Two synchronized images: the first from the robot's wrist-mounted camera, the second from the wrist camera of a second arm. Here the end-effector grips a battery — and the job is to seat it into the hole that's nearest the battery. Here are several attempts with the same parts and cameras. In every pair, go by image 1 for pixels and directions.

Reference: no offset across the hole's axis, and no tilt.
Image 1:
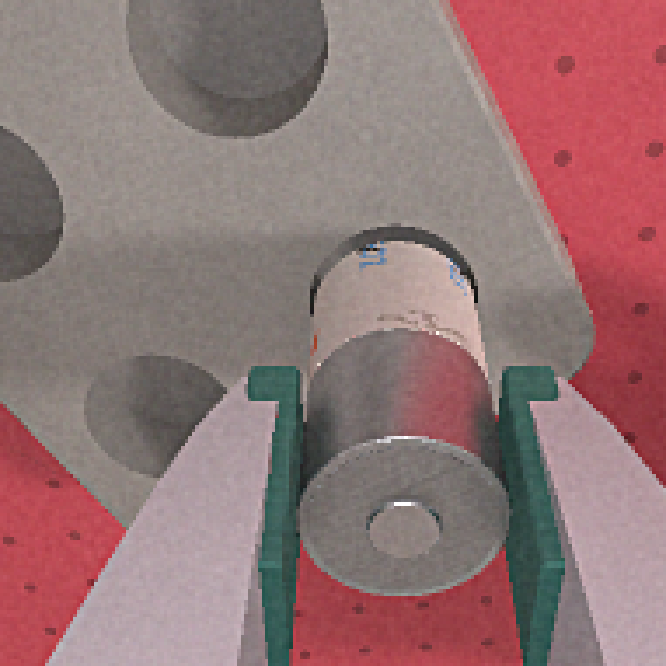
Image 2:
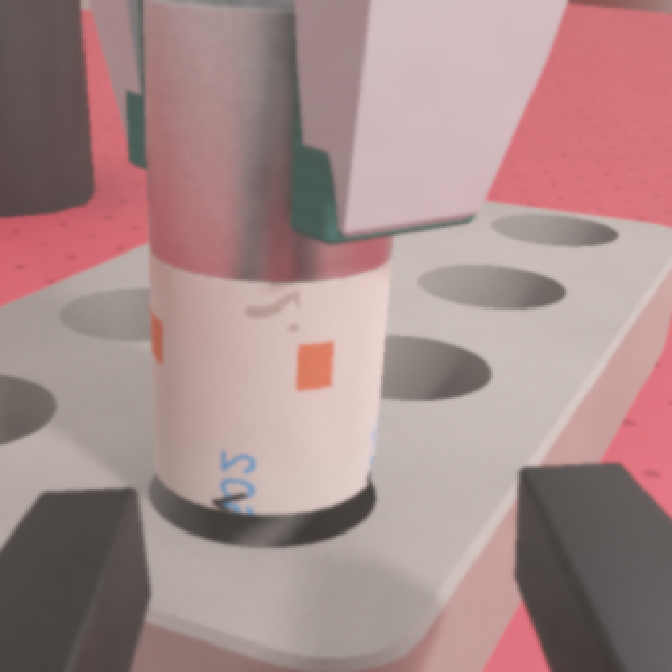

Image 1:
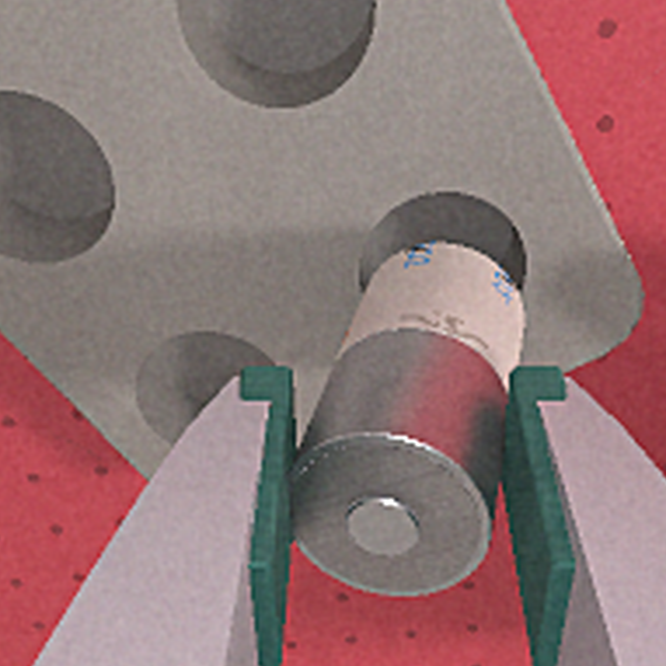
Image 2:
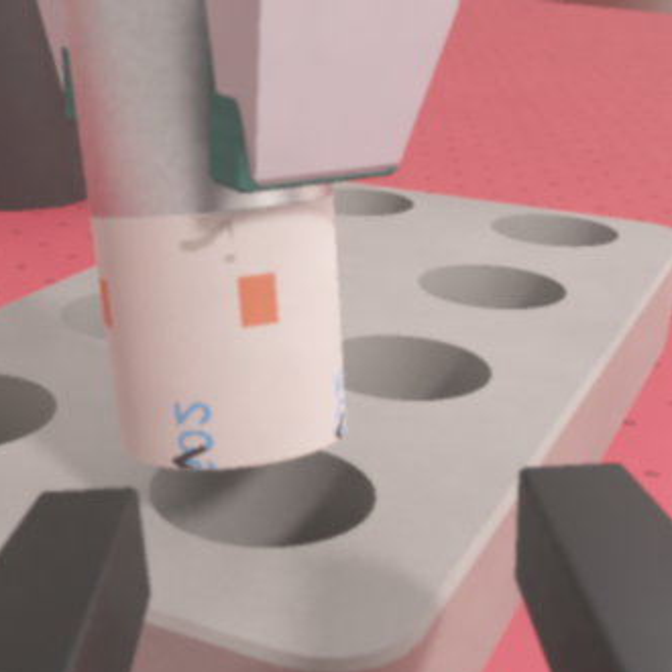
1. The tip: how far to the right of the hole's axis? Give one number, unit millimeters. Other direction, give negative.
-1
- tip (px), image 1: (442, 317)
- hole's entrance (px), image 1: (442, 272)
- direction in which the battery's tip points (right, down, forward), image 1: [0.20, -0.61, 0.76]

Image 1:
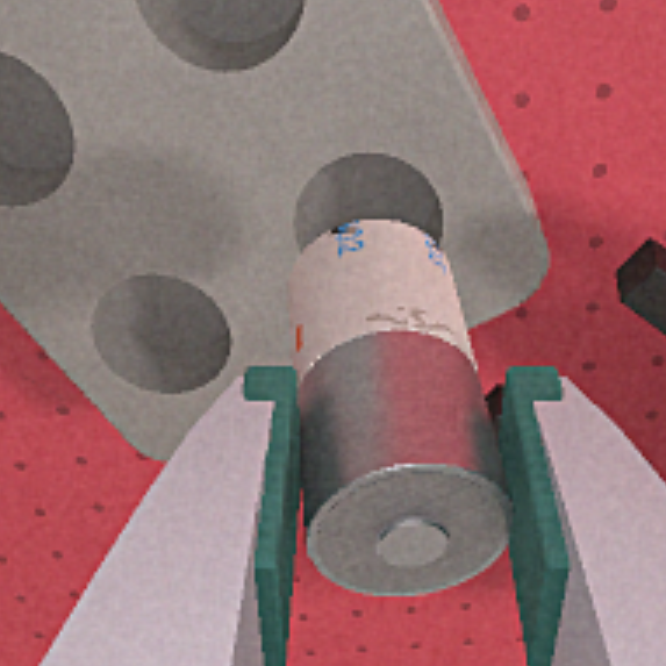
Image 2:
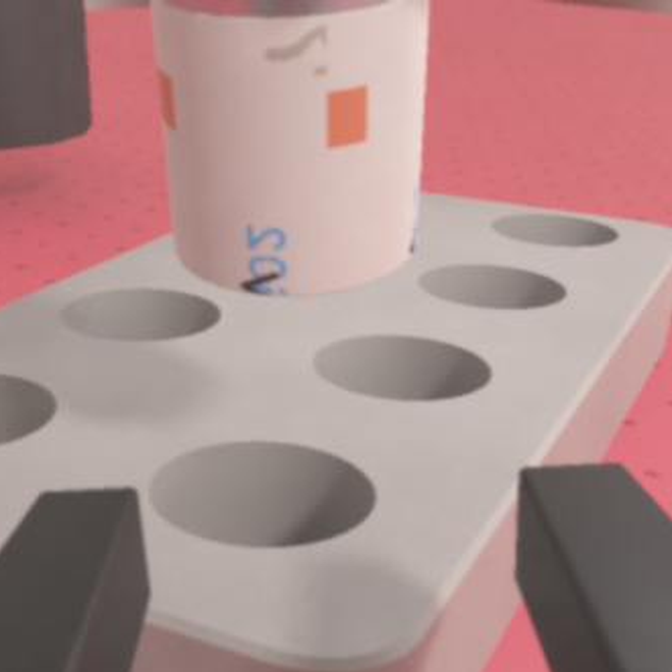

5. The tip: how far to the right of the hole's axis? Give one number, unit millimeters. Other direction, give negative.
0
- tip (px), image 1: (369, 289)
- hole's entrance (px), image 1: (368, 226)
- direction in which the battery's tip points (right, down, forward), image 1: [-0.10, -0.73, 0.67]

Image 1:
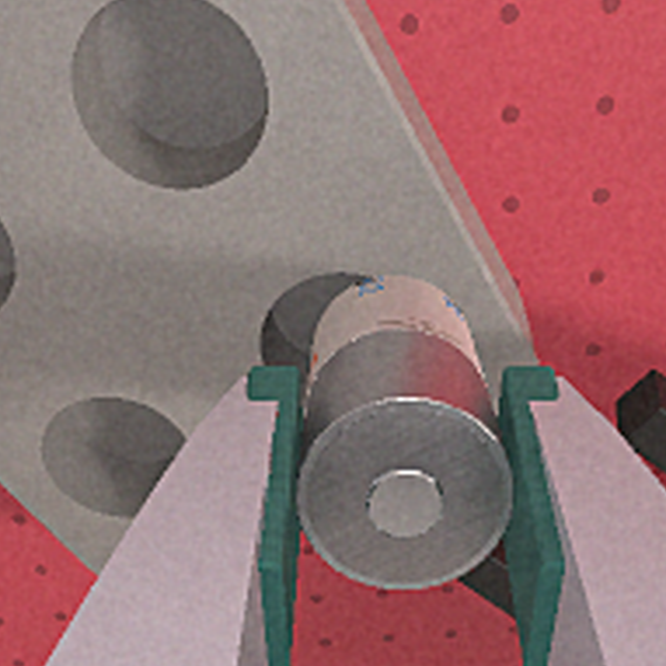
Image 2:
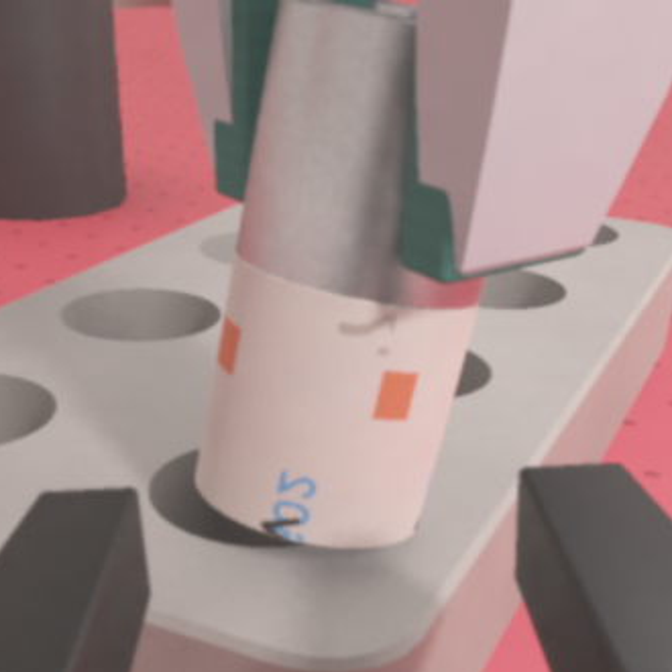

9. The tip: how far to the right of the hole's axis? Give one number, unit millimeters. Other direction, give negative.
8
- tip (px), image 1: (392, 352)
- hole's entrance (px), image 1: (342, 348)
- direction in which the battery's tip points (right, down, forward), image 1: [-0.01, -0.46, 0.89]

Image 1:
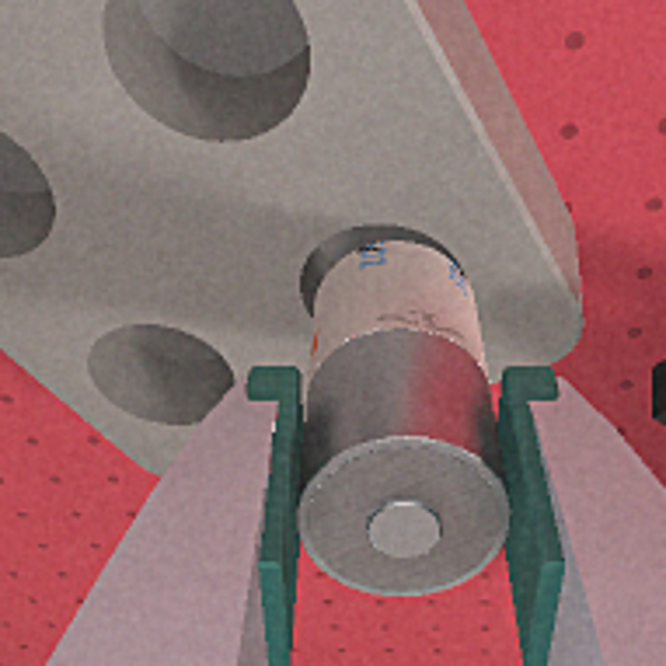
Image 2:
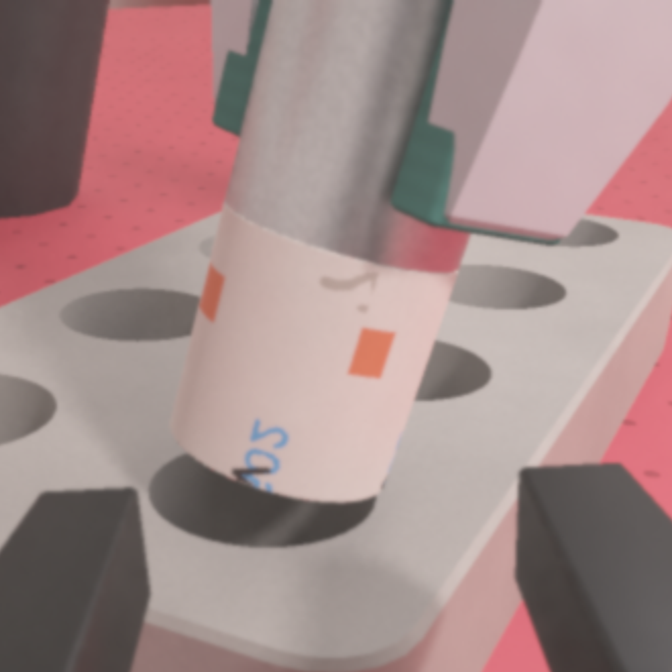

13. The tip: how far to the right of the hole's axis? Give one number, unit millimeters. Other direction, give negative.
2
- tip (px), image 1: (394, 314)
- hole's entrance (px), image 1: (382, 291)
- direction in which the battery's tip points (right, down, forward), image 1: [0.00, -0.63, 0.78]
